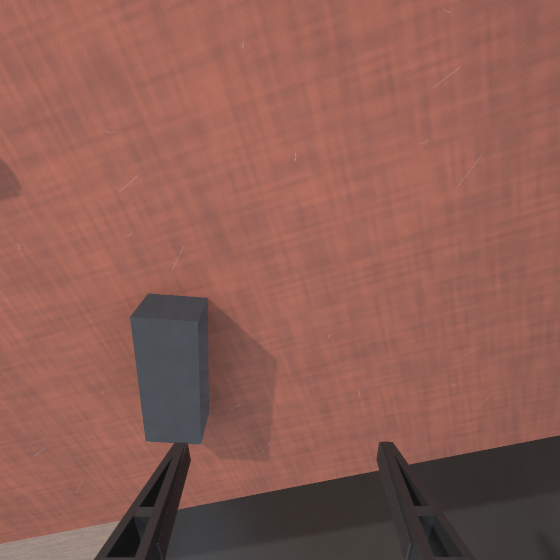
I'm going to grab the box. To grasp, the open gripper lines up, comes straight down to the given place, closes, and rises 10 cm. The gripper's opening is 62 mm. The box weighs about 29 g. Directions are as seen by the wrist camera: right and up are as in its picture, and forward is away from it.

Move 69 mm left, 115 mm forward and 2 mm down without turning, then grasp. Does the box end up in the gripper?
Yes

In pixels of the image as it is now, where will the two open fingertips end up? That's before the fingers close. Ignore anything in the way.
(132, 367) and (224, 367)

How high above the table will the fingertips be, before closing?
16 mm

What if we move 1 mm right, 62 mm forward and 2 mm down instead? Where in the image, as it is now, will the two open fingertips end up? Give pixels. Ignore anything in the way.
(223, 394) and (344, 393)

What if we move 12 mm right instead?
(227, 451) and (415, 450)

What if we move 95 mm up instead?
(189, 162) and (377, 161)

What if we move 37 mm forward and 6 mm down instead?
(212, 422) and (352, 421)

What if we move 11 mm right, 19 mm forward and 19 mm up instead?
(230, 376) and (390, 375)

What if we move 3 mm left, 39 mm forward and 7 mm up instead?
(206, 391) and (345, 390)

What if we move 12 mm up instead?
(189, 415) and (377, 414)
